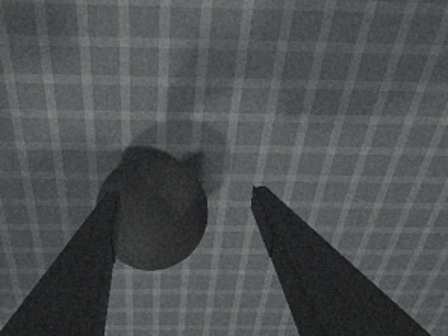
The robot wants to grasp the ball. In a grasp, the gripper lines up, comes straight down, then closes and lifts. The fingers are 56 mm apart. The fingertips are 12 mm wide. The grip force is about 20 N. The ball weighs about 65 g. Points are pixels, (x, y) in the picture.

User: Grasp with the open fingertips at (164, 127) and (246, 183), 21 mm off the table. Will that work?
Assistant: No
